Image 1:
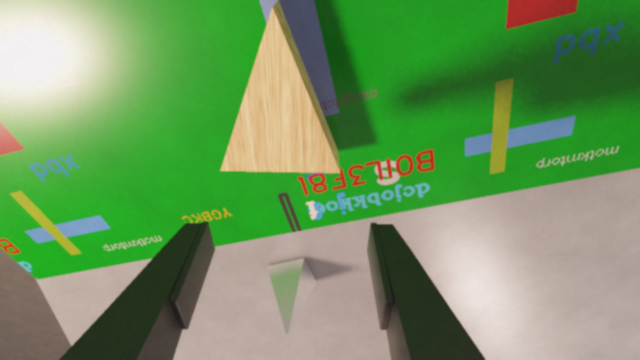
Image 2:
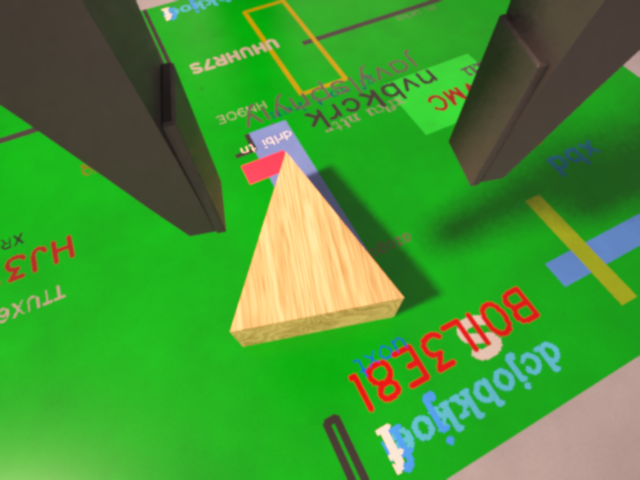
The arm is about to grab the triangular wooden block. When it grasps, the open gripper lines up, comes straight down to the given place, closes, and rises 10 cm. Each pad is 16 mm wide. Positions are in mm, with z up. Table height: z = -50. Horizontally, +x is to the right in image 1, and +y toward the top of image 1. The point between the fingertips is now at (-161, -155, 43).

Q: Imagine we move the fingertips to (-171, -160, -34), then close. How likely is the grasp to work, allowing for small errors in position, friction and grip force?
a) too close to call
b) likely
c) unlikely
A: c
